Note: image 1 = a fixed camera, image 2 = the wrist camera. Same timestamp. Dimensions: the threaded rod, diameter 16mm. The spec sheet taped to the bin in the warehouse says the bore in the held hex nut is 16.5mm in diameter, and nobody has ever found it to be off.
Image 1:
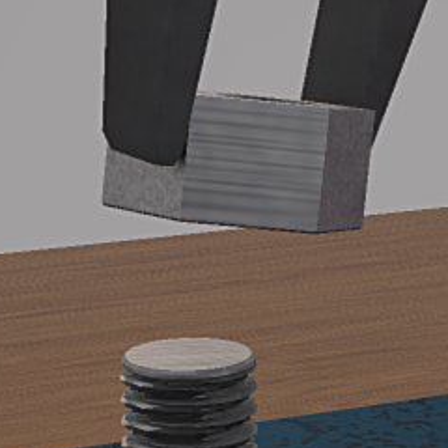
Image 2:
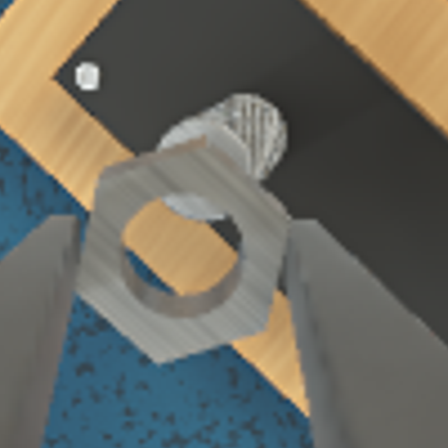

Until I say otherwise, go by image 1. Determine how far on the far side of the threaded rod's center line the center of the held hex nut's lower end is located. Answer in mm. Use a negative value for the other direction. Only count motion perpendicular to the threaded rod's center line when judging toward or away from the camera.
-5
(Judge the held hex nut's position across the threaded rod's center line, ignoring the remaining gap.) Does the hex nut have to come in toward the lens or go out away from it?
out
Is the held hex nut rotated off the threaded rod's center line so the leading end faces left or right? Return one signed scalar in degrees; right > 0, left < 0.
-7
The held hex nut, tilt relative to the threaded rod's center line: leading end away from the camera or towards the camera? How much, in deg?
7° towards
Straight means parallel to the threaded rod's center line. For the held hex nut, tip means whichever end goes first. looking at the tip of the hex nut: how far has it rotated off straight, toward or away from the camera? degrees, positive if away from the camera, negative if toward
-7°
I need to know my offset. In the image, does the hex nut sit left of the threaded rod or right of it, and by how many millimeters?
Right of it, 5 mm
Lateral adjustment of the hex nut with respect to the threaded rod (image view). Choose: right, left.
Left
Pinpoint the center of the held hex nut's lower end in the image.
(233, 217)
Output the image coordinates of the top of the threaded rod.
(188, 353)
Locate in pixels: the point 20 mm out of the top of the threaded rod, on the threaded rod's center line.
(185, 183)
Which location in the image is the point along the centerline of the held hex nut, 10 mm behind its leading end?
(242, 129)
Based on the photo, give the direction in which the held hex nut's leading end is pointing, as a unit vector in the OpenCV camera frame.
[-0.11, 0.99, 0.06]
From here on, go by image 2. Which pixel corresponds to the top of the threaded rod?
(201, 171)
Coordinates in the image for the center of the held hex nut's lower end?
(182, 237)
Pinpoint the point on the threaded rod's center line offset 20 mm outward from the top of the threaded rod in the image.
(177, 190)
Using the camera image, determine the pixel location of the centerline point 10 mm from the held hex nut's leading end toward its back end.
(181, 251)
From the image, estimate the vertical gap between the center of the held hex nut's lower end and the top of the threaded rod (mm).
17
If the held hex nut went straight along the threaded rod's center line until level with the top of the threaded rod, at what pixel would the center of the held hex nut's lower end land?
(201, 217)
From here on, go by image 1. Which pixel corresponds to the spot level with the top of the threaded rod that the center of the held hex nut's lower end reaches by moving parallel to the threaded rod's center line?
(235, 363)
